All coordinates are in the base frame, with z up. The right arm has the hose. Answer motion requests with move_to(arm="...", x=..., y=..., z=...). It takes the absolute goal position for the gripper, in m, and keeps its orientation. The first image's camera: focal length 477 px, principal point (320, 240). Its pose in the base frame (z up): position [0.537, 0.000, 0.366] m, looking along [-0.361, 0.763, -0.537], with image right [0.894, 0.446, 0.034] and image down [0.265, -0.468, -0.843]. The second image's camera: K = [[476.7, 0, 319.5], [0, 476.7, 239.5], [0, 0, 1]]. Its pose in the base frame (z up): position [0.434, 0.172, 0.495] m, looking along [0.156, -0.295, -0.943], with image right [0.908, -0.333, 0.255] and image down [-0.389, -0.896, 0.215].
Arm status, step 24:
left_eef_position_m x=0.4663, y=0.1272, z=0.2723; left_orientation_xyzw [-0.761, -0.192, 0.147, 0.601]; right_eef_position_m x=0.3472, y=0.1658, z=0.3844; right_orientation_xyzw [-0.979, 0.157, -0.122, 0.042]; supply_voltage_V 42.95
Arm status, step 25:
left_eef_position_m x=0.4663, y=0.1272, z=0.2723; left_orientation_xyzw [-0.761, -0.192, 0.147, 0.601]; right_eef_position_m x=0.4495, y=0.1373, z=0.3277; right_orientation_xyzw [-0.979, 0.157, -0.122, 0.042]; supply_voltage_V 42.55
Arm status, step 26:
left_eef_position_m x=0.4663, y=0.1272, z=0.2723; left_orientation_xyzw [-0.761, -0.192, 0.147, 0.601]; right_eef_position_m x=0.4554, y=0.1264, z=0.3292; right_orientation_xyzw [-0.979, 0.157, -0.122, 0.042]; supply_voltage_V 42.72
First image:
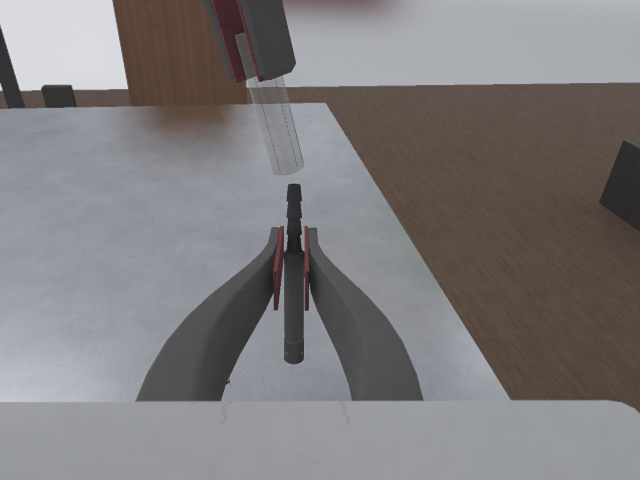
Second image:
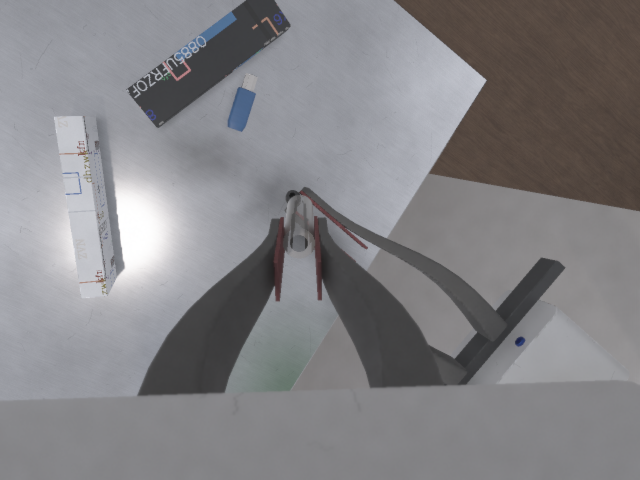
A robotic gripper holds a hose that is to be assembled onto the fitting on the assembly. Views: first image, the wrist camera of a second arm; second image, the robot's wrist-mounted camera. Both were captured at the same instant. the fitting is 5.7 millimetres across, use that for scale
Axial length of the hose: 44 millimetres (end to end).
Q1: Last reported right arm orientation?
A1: [-0.979, 0.157, -0.122, 0.042]
